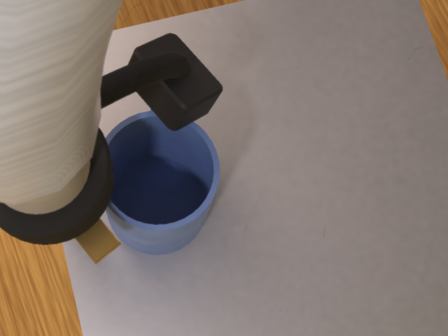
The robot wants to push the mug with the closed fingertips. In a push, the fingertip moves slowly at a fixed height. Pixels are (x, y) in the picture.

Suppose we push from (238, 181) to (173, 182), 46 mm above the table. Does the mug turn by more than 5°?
No
